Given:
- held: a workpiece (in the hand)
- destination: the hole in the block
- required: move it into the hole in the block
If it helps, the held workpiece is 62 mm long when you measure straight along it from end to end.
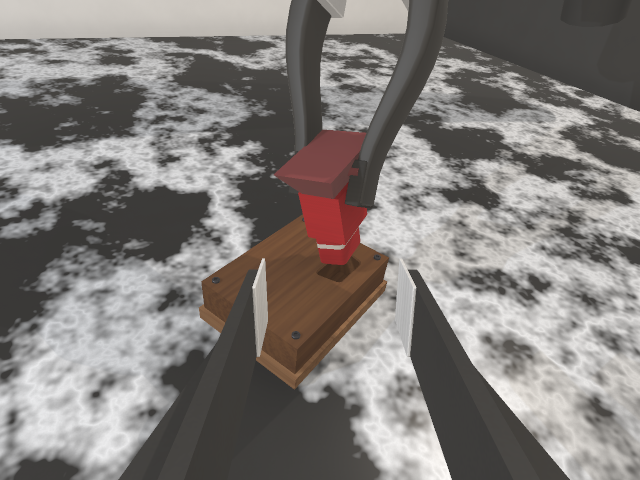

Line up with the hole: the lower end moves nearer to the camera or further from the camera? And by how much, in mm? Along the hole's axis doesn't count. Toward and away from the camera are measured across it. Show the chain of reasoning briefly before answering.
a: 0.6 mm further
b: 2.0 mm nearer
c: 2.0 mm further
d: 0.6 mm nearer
Lower end at (342, 250), hole at (340, 266)
Gap along the axis ≈ 10.3 mm
Pushed straight in, it lands at (340, 264)
Its miss has a component of 2.2 px further from the camera
Scale that way ≈ 1.12 px/mm
Offset = 2.2 / 1.12 = 2.0 mm
Final answer: b

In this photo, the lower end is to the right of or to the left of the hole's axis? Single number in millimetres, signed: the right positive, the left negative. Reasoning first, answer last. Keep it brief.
Lower end at (342, 250), hole at (340, 266)
Gap along the axis ≈ 10.3 mm
Pushed straight in, it lands at (340, 264)
Its miss has a component of 0.8 px to the left
Scale that way ≈ 1.69 px/mm
Offset = 0.8 / 1.69 = 0.5 mm
Final answer: -0.5

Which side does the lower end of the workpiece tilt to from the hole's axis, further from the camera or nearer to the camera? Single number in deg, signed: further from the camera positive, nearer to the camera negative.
2

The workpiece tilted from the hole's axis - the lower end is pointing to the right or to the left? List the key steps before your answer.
Lower end at (342, 250)
50 mm back along its center line: (330, 175)
If it were straight, that would be at (355, 174)
The difference has a component of 24.4 px to the left
At about 1.99 px/mm, that's 24.4 / 1.99 = 12.3 mm
Its top leans asin(12.3 / 50) = 14° that way, so its lower end points to the right
Final answer: Right

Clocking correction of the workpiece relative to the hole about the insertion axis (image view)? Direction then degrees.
CW 8 deg

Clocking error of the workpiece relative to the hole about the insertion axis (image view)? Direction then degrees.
CCW 8 deg
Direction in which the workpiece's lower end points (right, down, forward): [0.16, 0.77, 0.62]
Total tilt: 14 degrees
